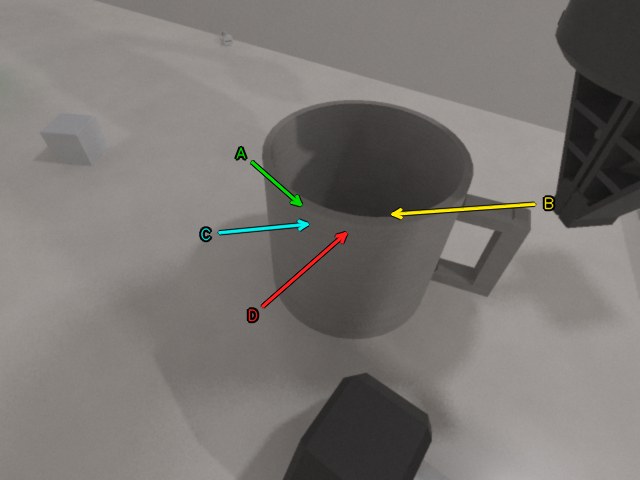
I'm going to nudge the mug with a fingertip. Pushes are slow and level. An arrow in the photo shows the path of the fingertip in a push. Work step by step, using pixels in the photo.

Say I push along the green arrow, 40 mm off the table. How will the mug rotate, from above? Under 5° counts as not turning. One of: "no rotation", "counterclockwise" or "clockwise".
Center of mass: (365, 233)
Path: (252, 162) to (300, 204)
Looking along the push, its line passes 18 mm right of the center of mass.
Pushing on the right turns it counterclockwise.
Answer: counterclockwise
